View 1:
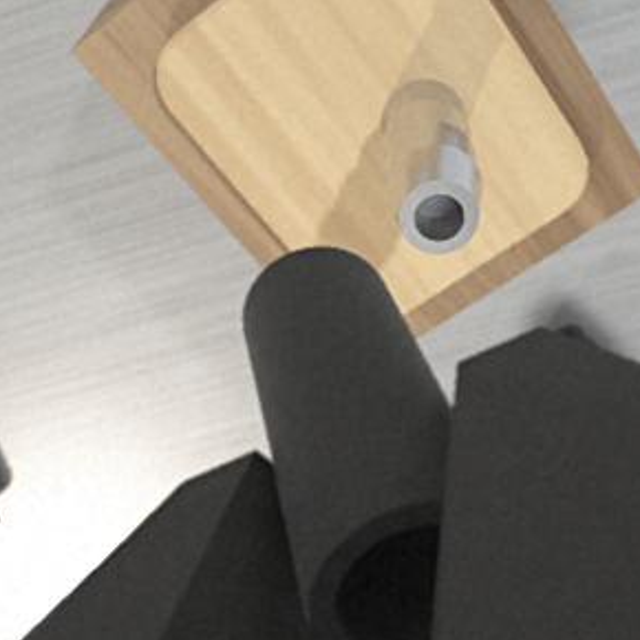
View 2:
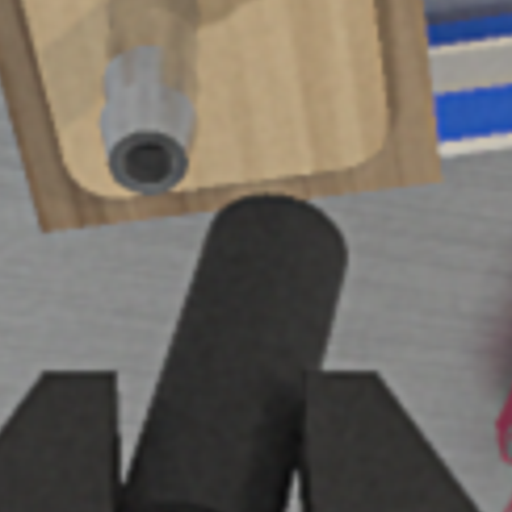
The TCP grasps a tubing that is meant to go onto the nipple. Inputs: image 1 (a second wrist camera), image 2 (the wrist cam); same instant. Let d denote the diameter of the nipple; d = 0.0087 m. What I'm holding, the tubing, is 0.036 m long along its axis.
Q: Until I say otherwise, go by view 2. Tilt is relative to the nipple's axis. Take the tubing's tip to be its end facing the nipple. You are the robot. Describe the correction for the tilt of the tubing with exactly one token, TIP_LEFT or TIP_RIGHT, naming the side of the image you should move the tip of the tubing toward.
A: TIP_LEFT
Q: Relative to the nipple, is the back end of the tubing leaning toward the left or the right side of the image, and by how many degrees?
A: Toward the left side, 11 degrees
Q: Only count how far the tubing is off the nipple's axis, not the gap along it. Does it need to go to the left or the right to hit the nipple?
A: left
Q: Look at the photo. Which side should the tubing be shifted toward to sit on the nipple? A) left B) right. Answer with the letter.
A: A
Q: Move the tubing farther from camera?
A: No
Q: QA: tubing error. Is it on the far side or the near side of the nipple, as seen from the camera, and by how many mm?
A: Far side, 1.3 mm
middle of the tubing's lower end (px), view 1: [317, 316]
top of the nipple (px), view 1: [439, 218]
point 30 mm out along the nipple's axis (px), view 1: [471, 419]
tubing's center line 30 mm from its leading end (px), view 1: [399, 534]
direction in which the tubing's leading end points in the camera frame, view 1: [-0.23, -0.48, 0.85]
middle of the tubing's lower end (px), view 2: [277, 248]
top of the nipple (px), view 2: [148, 163]
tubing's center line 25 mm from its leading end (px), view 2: [217, 456]
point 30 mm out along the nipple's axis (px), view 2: [139, 401]
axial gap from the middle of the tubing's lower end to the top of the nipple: 10.1 mm
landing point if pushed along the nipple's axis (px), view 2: [274, 175]
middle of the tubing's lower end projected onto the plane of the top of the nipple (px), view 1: [320, 258]
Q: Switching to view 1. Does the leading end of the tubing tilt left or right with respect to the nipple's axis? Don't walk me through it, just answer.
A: left
